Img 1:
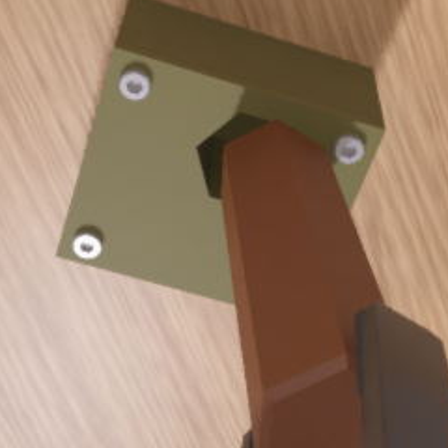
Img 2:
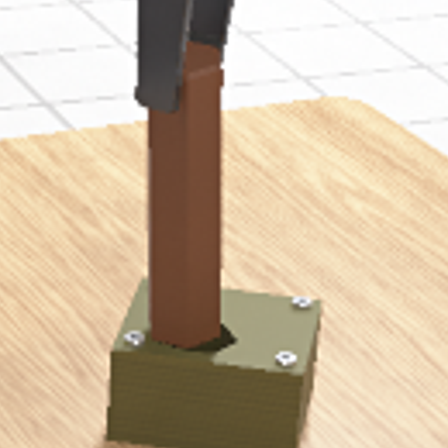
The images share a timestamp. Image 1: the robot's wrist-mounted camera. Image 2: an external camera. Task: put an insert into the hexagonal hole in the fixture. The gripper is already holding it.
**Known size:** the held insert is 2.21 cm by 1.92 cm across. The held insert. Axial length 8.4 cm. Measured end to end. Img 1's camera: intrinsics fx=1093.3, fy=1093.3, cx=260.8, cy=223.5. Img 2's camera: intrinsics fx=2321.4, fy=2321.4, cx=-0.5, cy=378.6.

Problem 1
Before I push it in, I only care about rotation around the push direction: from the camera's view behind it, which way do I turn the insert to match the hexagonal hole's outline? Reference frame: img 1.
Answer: Counterclockwise

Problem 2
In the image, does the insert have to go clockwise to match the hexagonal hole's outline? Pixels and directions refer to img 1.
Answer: No.

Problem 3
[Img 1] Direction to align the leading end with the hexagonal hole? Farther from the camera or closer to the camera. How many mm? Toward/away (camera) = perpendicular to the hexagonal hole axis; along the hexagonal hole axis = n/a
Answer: Closer, 0.9 mm

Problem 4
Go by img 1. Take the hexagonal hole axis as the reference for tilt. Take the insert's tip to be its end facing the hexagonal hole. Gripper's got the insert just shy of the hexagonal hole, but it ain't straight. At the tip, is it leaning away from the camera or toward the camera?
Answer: Away

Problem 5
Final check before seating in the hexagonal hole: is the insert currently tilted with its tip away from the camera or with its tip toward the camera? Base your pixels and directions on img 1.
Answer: It is tilted with its tip 7° away from the camera.

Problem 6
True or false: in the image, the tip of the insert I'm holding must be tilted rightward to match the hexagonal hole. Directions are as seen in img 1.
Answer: True

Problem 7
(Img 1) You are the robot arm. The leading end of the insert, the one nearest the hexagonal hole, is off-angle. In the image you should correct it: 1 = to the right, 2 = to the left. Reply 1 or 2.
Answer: 1
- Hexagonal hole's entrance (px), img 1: (251,163)
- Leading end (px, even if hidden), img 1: (272,171)
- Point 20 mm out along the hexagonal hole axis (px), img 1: (250,217)
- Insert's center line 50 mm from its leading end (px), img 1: (304,298)
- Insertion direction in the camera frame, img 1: [0.00, -0.53, 0.85]
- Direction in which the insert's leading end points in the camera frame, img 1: [-0.09, -0.43, 0.90]
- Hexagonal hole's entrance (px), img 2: (198,335)
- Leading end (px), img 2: (184,330)
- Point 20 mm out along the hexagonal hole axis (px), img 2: (203,270)
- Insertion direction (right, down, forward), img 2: [-0.03, 0.88, 0.47]
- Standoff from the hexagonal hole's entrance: 1.4 mm
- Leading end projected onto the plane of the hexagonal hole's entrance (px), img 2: (183,334)
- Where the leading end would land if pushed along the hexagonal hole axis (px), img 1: (272,167)
